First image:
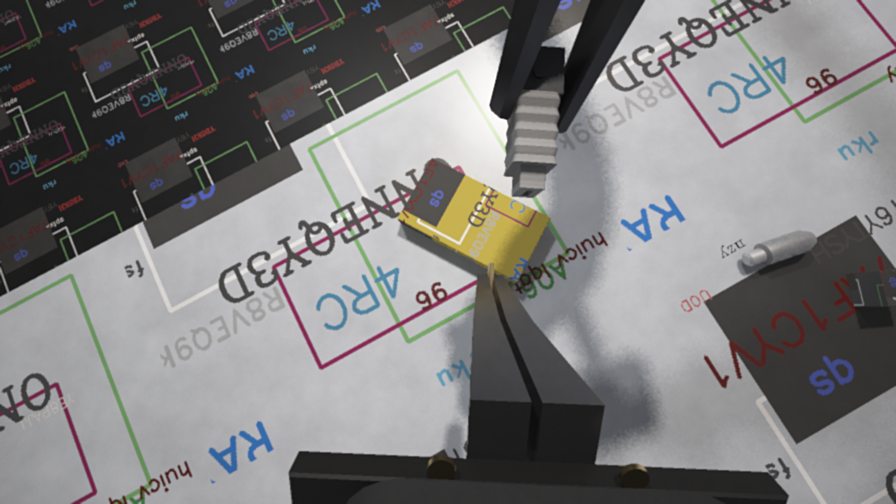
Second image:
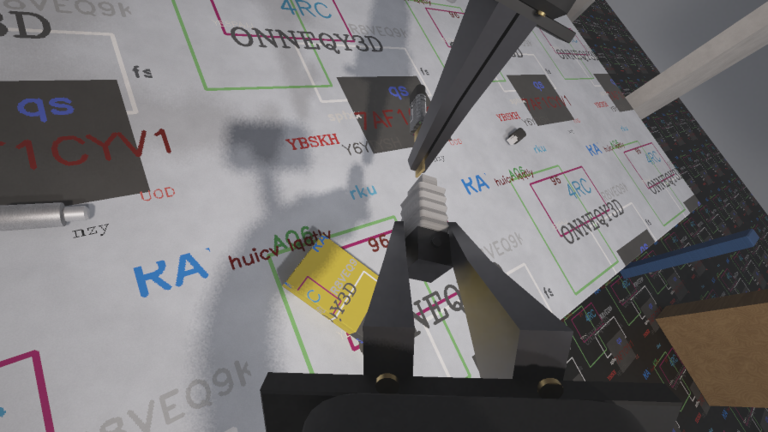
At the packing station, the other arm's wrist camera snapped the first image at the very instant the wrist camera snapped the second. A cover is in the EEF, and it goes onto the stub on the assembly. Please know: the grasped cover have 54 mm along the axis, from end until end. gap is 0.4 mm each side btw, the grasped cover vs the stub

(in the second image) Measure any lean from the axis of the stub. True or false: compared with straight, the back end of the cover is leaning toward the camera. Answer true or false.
true
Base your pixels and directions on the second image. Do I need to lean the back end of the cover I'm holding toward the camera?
No.
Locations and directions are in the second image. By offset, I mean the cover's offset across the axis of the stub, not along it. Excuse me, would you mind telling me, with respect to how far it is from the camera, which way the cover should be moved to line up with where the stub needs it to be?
Farther from the camera
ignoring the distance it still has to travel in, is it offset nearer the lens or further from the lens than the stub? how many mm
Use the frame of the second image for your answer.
nearer the lens, 23 mm
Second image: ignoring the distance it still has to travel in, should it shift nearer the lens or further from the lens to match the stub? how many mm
further from the lens, 23 mm
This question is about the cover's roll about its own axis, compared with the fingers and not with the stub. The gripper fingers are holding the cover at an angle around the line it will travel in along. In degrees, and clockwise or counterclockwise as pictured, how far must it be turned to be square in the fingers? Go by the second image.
24 degrees, counterclockwise
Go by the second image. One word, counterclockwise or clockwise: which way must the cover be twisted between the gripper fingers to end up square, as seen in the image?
counterclockwise
